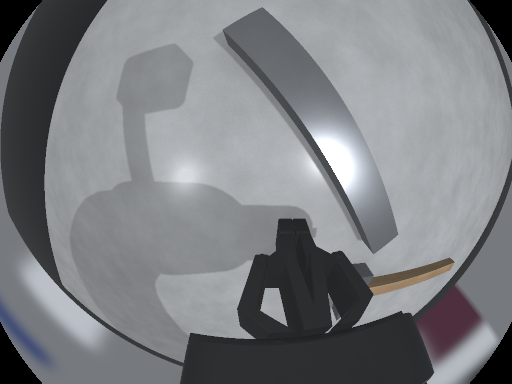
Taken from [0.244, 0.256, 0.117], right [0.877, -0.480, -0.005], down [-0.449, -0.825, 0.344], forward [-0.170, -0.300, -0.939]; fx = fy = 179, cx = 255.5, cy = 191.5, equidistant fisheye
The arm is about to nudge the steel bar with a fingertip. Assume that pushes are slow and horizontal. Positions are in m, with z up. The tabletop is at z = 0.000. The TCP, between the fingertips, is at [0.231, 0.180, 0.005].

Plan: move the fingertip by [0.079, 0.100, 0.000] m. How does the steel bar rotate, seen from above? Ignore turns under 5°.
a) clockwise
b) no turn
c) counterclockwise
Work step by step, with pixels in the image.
The push goes from [290, 232] to [327, 57].
In the image, it goes mostly up.
The center of mass is at [336, 143].
The push's line passes left of the center of mass.
Pushing up, left of the center of mass, turns it clockwise.
Answer: a
